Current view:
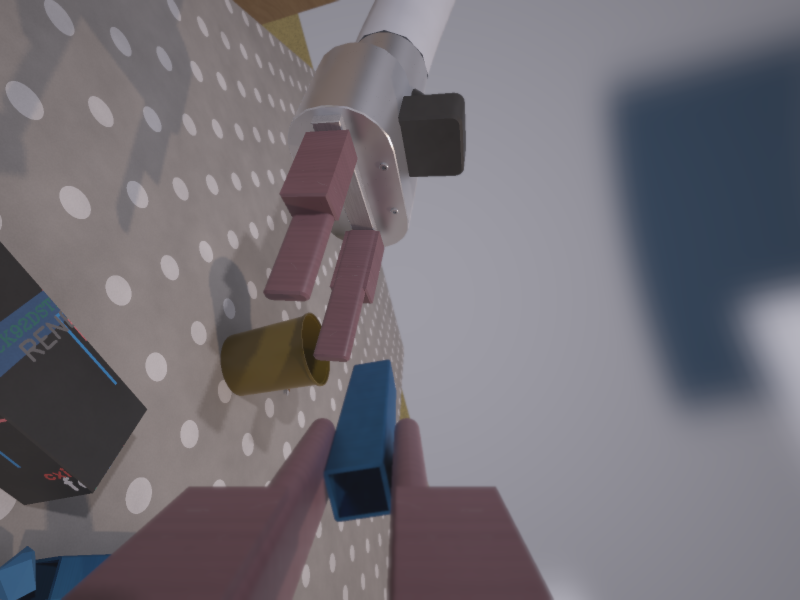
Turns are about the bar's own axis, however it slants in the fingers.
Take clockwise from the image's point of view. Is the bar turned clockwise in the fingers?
No
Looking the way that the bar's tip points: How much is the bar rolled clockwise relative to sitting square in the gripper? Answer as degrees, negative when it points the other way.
-10.0
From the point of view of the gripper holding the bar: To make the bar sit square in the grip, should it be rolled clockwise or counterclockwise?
Clockwise
